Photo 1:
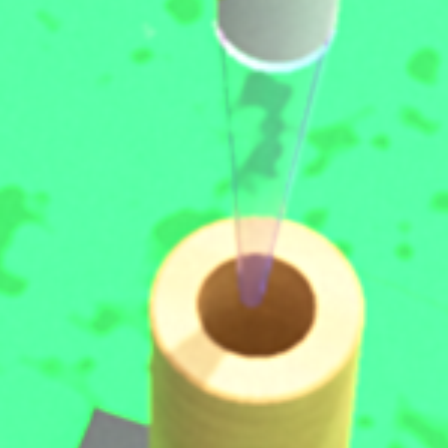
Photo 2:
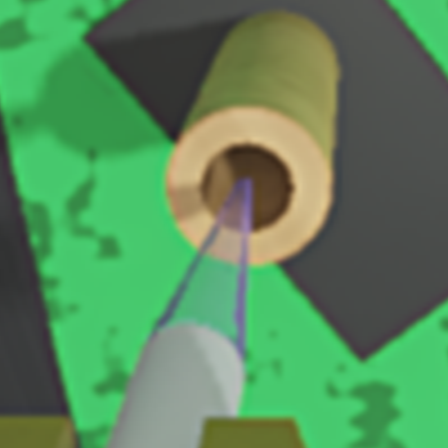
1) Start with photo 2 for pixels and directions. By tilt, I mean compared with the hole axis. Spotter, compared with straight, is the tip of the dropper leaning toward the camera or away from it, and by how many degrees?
Toward the camera, 4.0°
